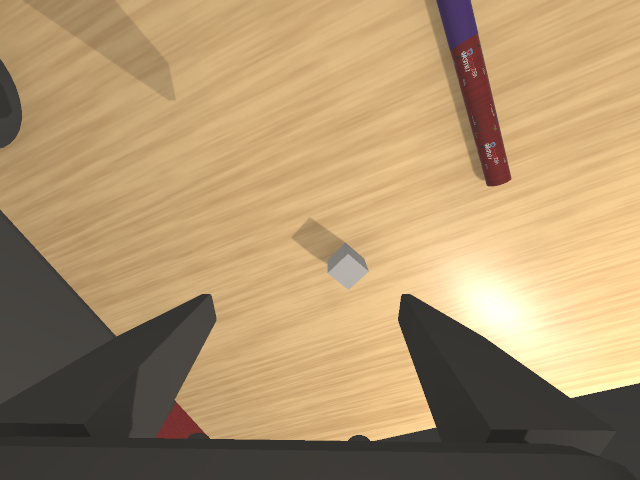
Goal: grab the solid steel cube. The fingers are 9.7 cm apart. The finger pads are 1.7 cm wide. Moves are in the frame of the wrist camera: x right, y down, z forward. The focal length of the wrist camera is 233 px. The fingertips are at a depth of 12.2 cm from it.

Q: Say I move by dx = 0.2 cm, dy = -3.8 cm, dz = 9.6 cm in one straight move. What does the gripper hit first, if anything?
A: The table
